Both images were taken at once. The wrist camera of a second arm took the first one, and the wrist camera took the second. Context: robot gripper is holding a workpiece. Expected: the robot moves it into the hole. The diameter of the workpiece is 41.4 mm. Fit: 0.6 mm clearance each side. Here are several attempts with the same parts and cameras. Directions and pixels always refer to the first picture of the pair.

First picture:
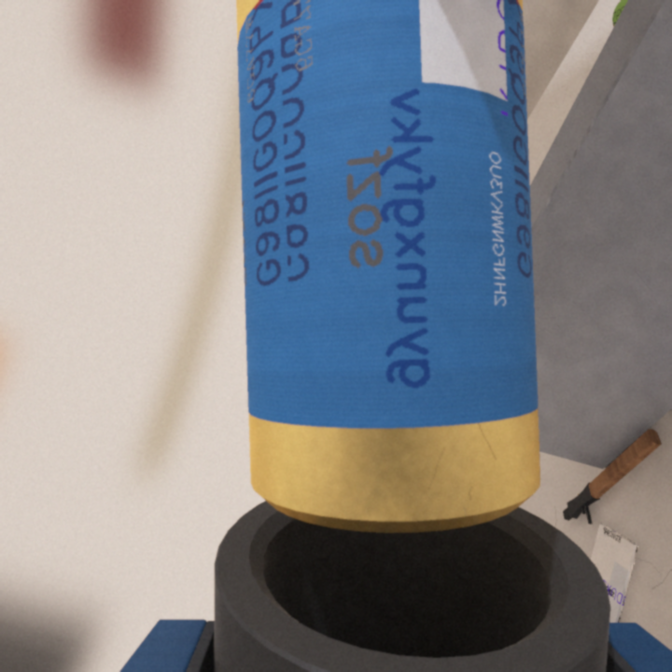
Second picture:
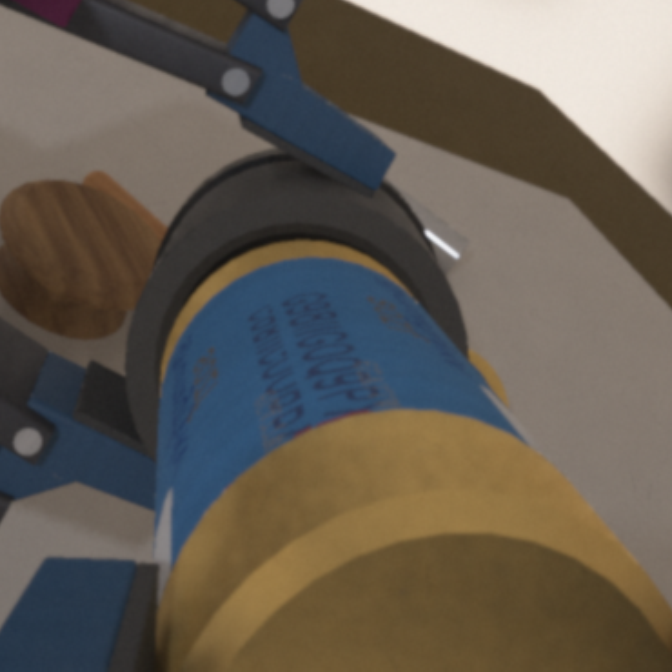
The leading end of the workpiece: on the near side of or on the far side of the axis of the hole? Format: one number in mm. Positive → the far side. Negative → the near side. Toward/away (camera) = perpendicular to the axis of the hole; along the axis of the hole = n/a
-1.6
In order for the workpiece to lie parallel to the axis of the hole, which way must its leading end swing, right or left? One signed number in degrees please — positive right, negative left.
-4

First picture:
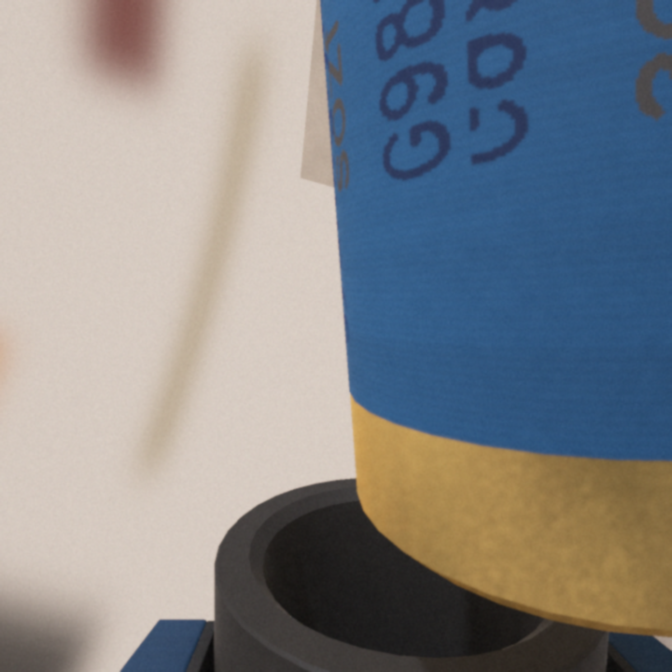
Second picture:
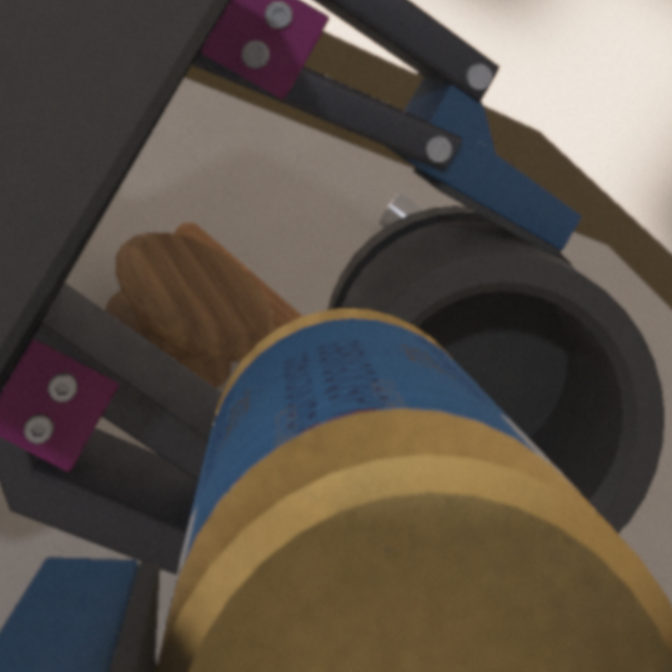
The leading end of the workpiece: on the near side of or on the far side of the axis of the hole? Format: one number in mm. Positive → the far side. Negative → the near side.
-21.7
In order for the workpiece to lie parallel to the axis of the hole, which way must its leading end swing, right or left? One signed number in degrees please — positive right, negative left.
-5

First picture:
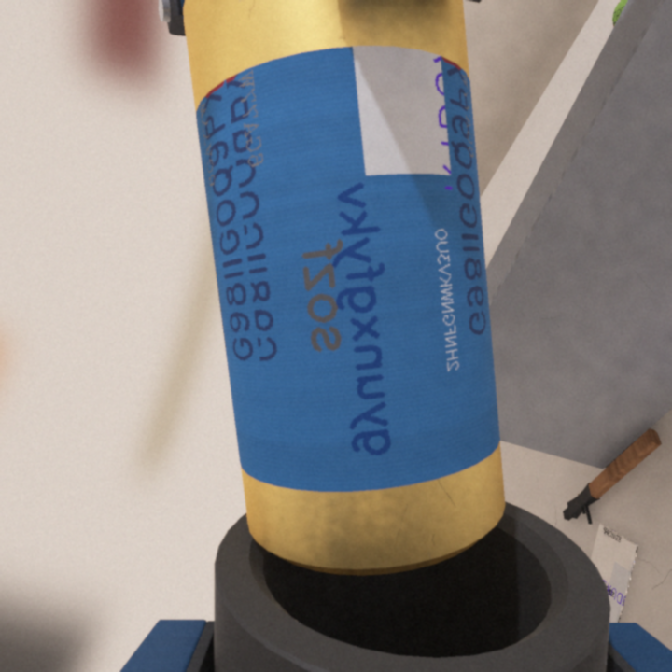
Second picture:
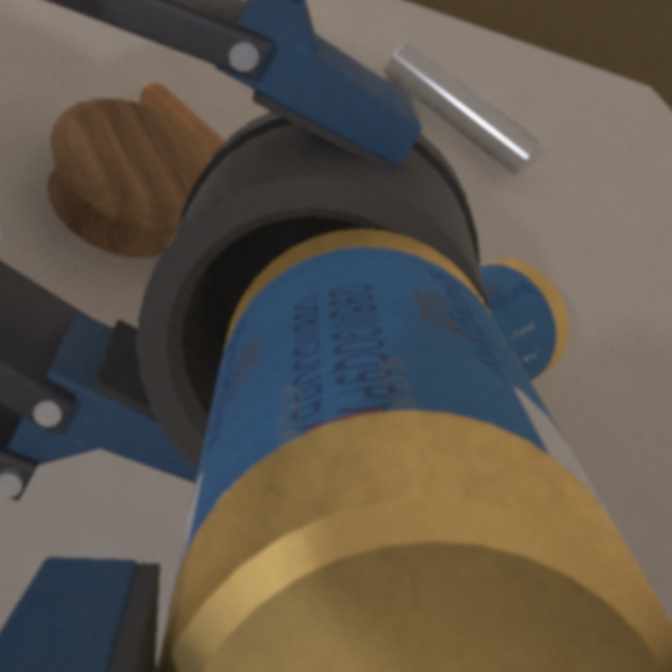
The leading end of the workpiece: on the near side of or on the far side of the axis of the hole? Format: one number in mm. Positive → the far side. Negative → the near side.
+5.7
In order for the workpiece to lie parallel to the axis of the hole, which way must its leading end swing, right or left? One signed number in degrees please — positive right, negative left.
-8

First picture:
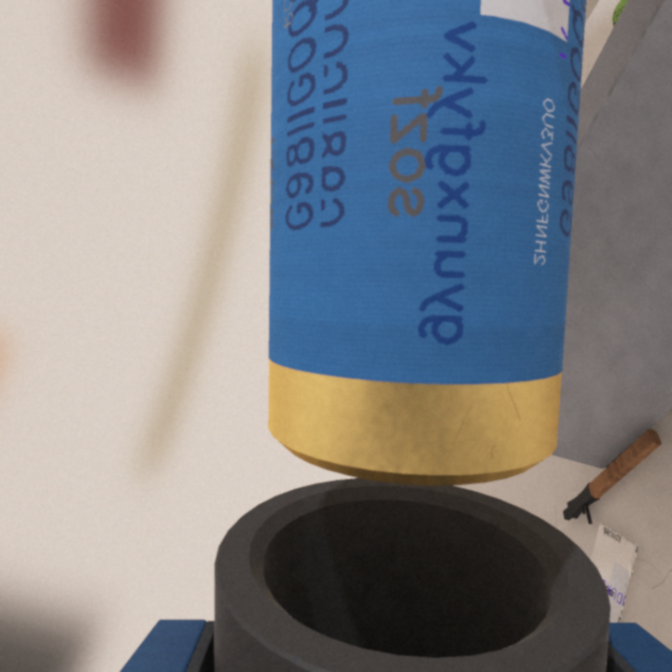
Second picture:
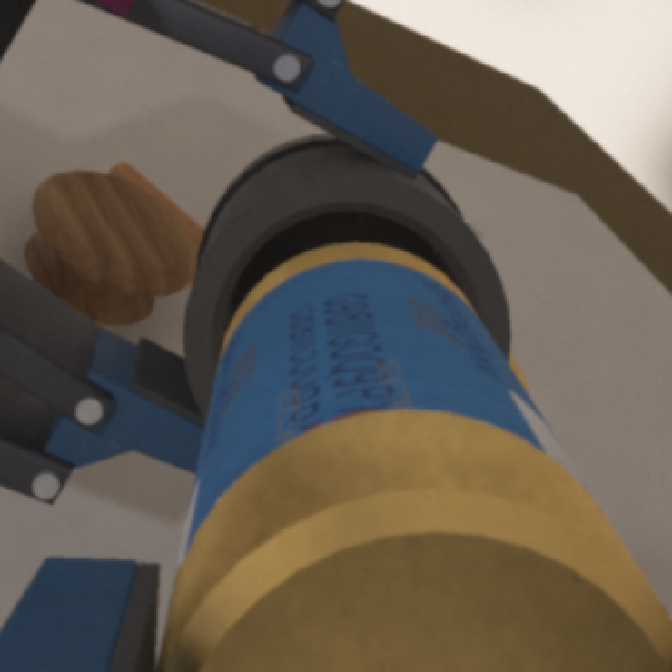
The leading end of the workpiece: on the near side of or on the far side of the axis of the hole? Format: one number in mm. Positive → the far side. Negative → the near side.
0.0
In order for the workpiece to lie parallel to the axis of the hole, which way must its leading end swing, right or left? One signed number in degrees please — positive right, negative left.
0

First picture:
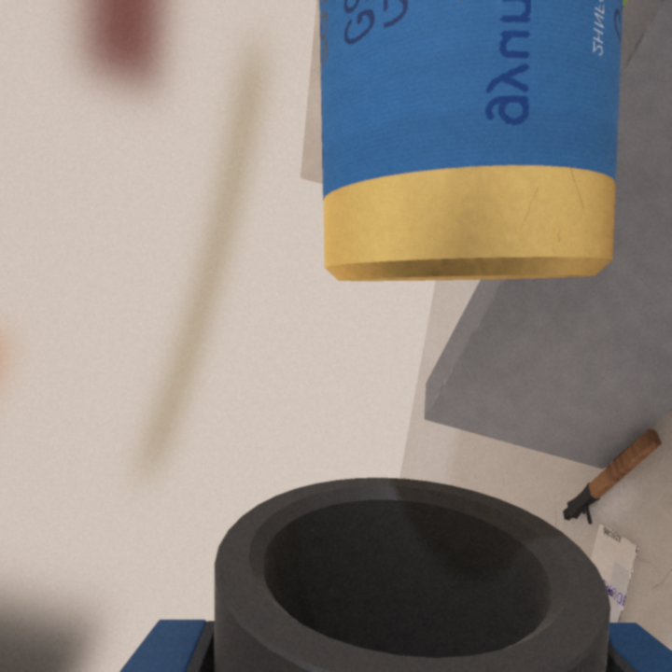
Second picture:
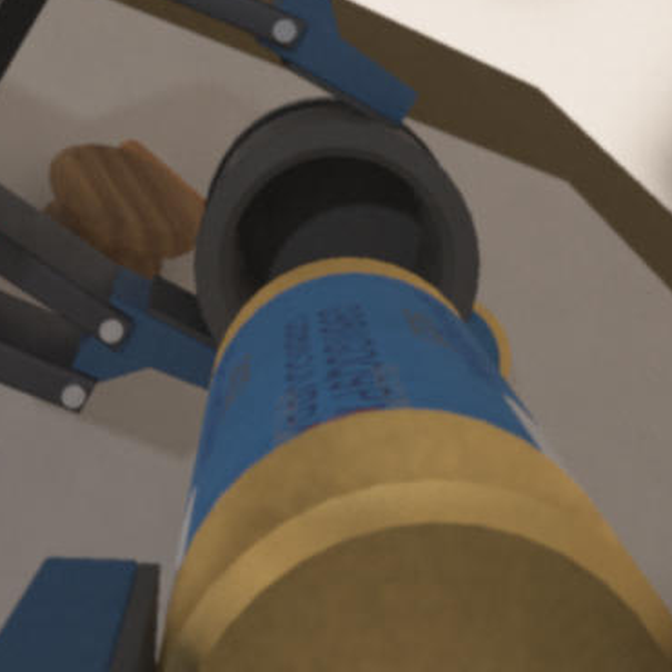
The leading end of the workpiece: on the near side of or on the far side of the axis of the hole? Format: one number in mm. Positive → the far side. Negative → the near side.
+5.5
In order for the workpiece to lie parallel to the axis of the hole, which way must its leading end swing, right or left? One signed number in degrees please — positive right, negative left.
-2
